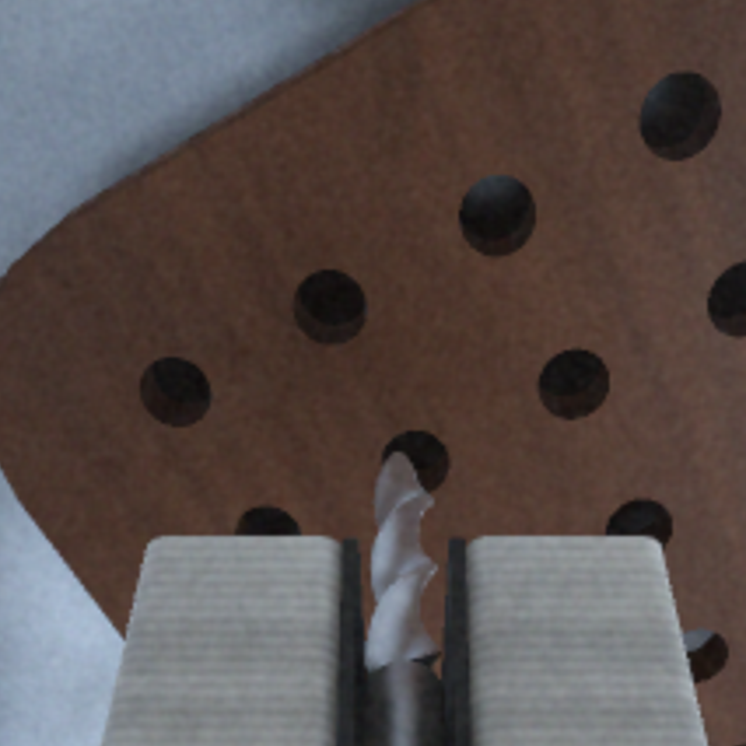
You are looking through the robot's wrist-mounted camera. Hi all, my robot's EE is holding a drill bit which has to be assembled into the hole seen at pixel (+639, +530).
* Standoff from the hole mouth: 10.8 mm
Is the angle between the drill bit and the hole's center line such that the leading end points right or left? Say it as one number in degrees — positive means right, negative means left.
0
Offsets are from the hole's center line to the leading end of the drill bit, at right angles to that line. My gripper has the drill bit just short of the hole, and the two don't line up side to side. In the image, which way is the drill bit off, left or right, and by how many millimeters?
Left, 17.4 mm
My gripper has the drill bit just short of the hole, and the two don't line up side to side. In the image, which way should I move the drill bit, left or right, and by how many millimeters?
Right, 17.4 mm
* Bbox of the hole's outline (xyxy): [605, 499, 673, 560]
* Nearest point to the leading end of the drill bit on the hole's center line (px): (661, 588)
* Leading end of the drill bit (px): (403, 477)
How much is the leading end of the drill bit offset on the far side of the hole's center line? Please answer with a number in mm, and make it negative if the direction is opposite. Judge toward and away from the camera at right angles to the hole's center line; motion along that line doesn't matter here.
-13.9
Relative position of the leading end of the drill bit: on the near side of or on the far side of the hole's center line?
Near side
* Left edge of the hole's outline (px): (606, 537)
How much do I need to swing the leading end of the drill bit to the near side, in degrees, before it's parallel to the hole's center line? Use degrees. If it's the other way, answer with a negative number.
1
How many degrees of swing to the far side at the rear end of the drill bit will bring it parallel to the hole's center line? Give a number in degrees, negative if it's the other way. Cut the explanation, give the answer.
1
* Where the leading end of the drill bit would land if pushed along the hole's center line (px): (404, 426)
